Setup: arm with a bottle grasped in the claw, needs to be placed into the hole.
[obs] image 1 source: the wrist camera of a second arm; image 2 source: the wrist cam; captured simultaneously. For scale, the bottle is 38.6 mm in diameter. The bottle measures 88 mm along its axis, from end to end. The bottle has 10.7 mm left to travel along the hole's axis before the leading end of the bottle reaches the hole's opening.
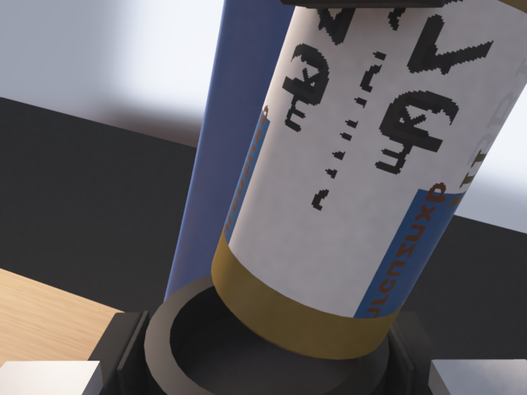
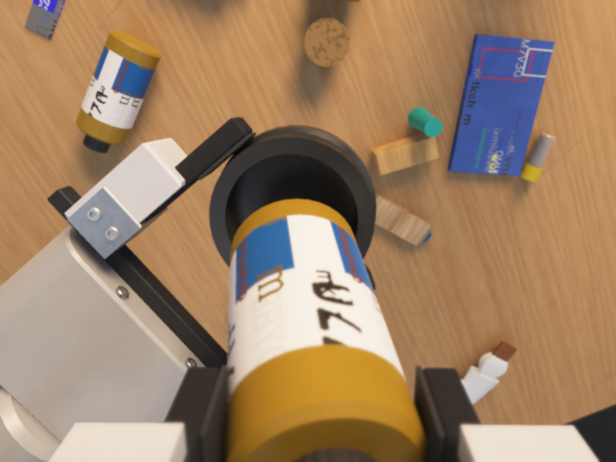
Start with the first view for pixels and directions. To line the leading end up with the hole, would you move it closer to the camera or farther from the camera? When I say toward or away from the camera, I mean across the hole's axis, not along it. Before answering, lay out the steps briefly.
The first view: leading end at (296,296), hole at (266,327)
The second view: leading end at (293,250), hole at (291,220)
Let g be the gap along the axis, d the offset away from the first view's camera, and s the offset to the right in the first view
s ≈ 6.3 mm
In the first view it looks 6.6 mm out along the axis: 0.78 g + 0.62 d - 0.02 s = 6.6
In the second view it looks 8.7 mm out along the axis: 0.29 g - 0.78 d + 0.55 s = 8.7
Solving: g = 10.8 mm, d = -2.7 mm
So: Farther
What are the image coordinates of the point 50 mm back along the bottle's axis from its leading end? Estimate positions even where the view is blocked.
(396,65)
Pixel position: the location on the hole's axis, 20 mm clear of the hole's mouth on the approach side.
(268,250)
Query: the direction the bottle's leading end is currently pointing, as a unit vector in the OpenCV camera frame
[-0.31, 0.87, 0.38]
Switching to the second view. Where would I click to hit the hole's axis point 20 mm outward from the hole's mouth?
(284,239)
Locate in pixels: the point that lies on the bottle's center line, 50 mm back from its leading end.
(312,372)
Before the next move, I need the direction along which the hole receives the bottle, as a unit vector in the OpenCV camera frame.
[0.06, -0.30, 0.95]
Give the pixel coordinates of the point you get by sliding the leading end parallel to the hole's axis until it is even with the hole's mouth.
(296,240)
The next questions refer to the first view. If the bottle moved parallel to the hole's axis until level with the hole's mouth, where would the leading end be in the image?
(294,336)
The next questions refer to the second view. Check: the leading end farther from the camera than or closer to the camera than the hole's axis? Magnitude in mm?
Farther, 5.9 mm
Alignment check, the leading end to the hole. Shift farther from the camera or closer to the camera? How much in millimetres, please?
Closer, 5.9 mm
